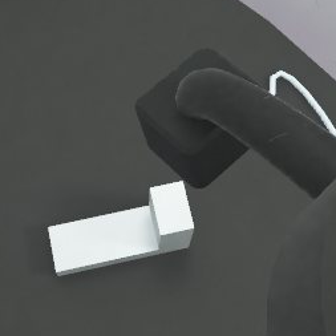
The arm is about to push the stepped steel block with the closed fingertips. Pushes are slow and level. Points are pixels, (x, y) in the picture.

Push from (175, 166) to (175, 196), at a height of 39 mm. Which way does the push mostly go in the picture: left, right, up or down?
down

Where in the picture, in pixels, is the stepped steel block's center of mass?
(139, 229)

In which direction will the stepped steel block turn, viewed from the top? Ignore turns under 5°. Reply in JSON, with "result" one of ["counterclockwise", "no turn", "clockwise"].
{"result": "clockwise"}
